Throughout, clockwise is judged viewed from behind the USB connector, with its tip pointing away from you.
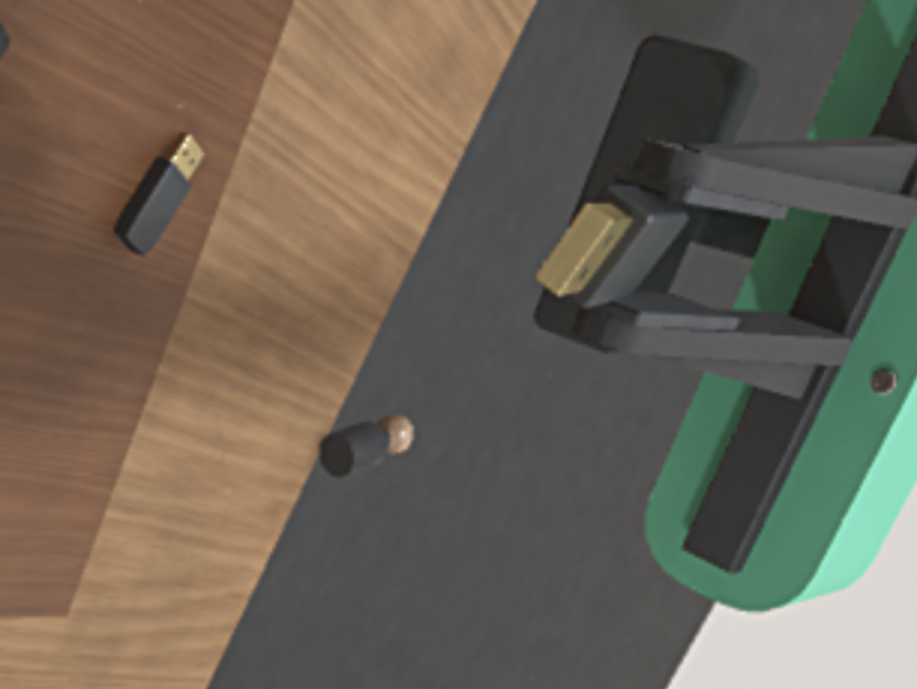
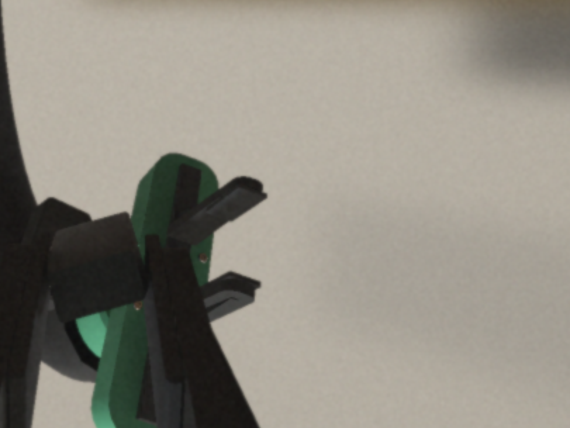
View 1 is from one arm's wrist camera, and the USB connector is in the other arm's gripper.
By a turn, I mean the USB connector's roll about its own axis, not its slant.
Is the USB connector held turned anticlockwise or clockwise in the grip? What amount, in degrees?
17° anticlockwise
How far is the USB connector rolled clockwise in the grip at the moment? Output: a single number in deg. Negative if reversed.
-17
